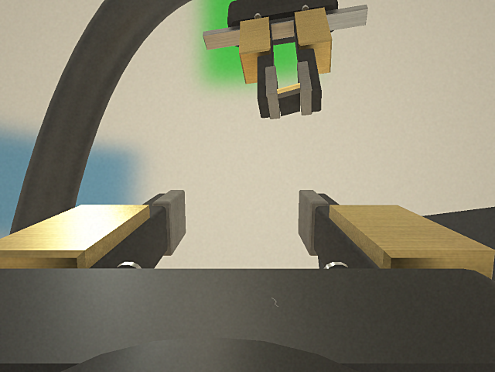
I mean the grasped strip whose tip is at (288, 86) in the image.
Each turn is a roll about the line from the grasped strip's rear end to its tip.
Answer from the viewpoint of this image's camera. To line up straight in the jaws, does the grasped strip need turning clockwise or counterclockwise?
Clockwise

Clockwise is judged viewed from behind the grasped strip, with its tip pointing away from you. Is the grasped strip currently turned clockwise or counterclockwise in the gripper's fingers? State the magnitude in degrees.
Clockwise, 9°
